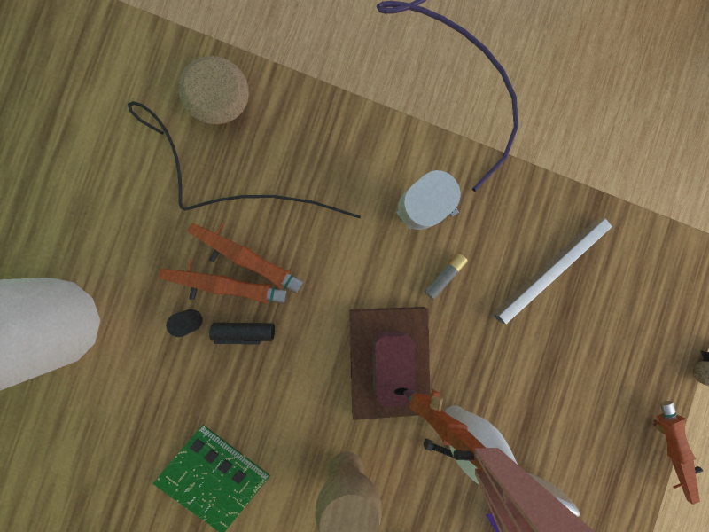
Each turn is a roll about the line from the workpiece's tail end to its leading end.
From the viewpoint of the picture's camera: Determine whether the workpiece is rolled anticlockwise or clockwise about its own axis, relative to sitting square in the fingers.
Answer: clockwise

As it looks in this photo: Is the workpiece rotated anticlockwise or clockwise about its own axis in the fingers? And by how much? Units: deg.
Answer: 16° clockwise

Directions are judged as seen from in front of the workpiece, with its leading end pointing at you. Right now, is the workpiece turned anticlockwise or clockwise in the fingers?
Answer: anticlockwise
